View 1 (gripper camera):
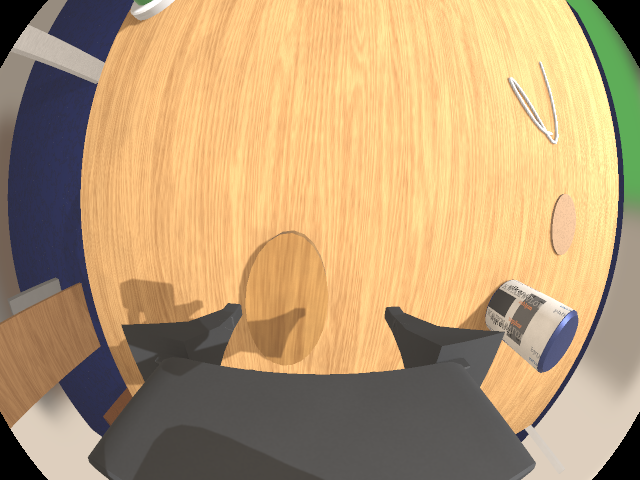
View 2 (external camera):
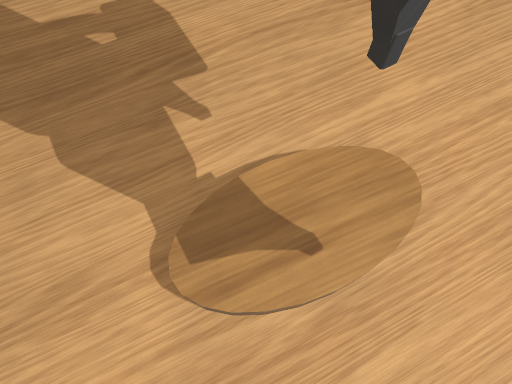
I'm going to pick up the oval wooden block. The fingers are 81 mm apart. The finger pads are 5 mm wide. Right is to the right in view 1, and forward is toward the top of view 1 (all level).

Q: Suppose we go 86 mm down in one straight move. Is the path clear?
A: No
